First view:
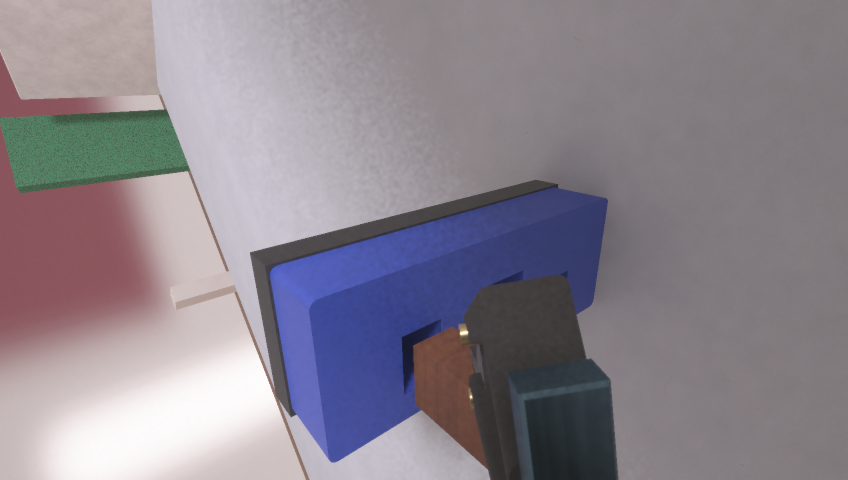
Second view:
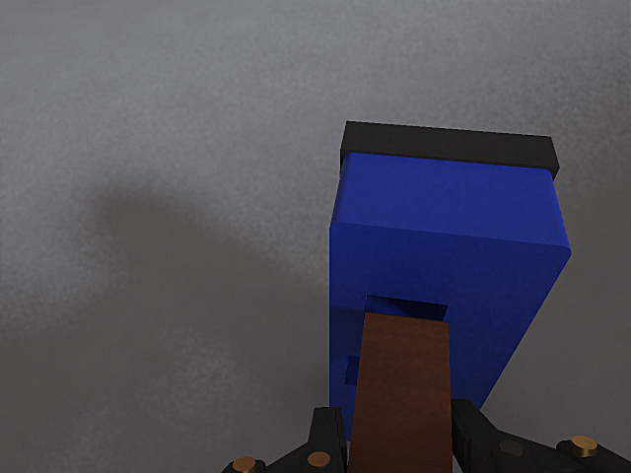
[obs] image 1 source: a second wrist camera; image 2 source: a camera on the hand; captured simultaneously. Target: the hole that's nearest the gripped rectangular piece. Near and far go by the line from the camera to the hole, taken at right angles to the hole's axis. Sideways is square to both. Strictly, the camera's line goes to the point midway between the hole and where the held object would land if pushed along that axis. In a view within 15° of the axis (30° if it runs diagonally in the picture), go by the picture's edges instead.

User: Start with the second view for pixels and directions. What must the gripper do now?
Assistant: It's lined up and straight, so push it straight in.
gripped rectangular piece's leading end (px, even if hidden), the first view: (431, 363)
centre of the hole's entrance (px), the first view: (422, 356)
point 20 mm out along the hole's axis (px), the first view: (464, 388)
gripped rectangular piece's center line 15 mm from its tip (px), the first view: (463, 387)
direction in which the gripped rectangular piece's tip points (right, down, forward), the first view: [-0.63, -0.27, 0.73]
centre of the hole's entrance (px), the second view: (403, 315)
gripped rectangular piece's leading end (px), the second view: (403, 329)
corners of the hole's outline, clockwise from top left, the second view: (366, 294), (448, 305), (438, 335), (362, 325)
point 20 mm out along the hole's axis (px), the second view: (400, 379)
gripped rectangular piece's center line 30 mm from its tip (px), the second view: (398, 434)
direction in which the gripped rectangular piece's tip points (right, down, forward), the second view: [0.17, -0.73, 0.67]
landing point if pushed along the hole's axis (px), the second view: (403, 315)
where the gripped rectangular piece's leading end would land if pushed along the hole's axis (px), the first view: (422, 356)
